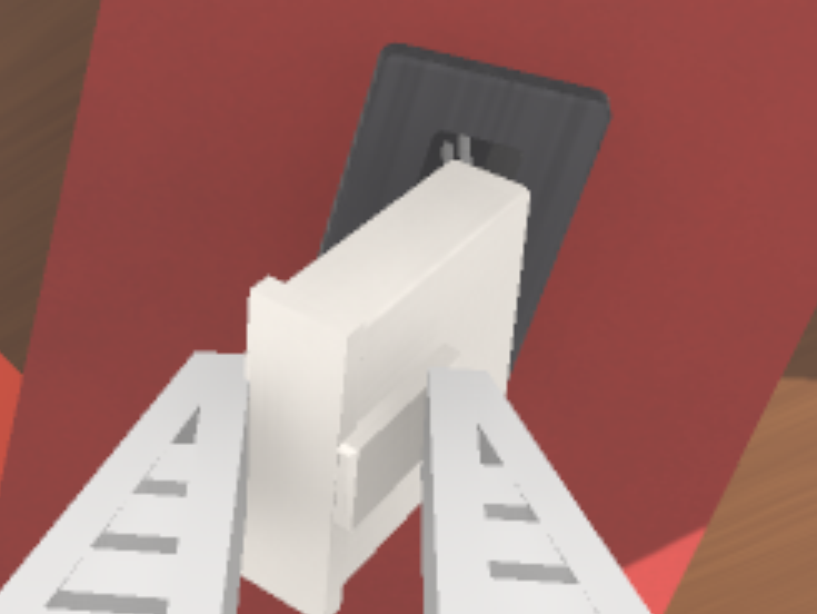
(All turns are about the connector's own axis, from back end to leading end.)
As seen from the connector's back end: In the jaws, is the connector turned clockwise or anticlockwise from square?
clockwise
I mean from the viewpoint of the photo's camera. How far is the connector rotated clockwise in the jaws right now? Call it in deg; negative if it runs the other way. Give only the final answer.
+3
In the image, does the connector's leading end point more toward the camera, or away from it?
away
